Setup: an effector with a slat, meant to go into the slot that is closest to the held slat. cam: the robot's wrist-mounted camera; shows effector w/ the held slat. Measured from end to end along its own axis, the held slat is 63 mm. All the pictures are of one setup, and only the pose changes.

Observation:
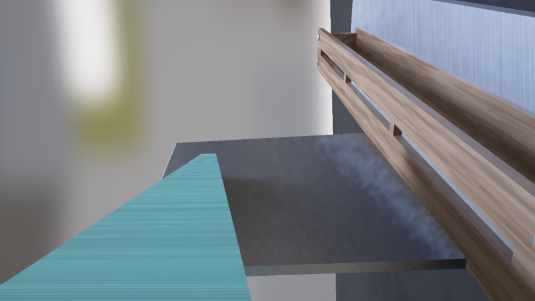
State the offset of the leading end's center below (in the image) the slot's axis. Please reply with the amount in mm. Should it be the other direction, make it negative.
1.4
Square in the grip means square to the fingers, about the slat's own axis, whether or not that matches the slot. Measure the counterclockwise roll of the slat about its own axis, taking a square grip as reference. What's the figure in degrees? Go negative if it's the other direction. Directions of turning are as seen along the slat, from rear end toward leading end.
1
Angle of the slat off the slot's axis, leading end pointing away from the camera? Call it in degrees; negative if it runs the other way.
-1
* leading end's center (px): [401, 181]

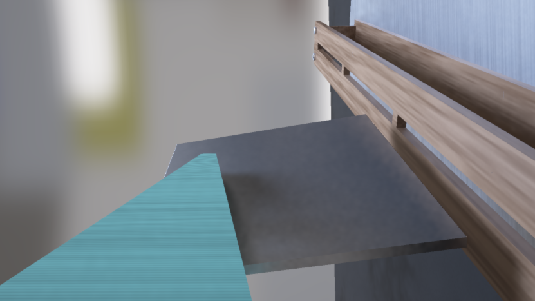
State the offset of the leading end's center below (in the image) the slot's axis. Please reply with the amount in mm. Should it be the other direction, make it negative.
-2.2
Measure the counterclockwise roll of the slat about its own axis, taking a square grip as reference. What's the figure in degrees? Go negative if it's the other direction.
0
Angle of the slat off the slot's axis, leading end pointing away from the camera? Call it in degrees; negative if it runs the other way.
-4
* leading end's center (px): [402, 161]

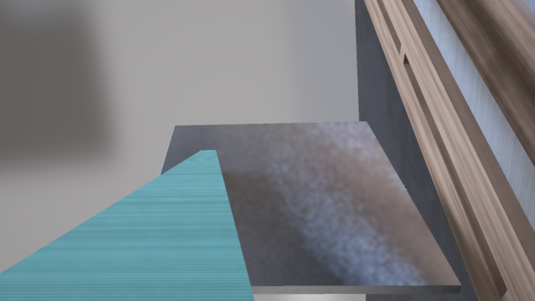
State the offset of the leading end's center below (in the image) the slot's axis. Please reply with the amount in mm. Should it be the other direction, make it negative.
7.4
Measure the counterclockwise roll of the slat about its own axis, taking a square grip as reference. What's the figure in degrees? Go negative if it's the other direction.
-7
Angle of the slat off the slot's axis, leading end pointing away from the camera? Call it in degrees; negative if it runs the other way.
7
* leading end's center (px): [401, 184]

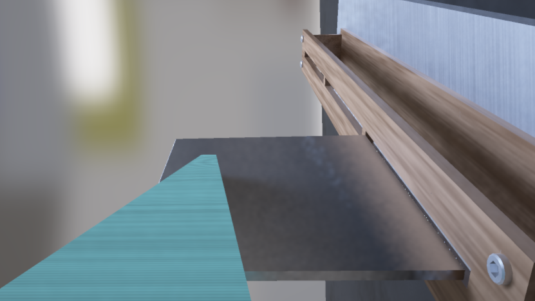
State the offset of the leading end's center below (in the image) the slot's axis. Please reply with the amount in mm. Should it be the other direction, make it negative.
0.0
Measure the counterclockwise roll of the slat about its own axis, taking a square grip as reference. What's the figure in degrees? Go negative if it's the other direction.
0
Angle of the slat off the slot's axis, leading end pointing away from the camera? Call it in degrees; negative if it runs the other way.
0
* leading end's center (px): [401, 186]
